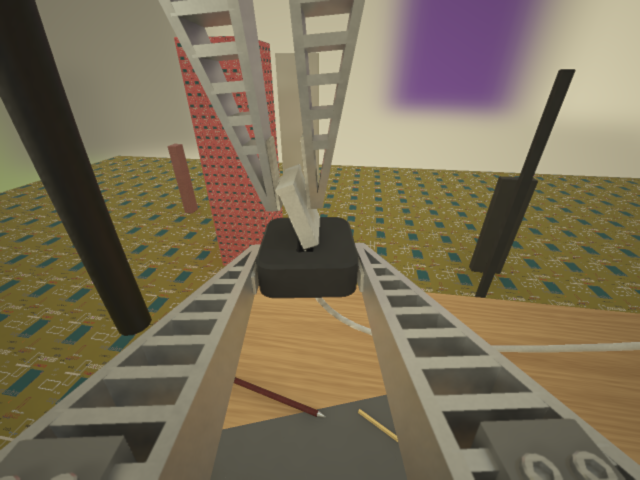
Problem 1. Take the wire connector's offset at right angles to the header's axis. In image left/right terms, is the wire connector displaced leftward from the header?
No

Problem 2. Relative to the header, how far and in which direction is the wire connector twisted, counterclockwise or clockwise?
It's twisted 3° clockwise.

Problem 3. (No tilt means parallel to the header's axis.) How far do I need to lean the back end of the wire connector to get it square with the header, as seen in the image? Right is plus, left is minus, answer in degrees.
20°
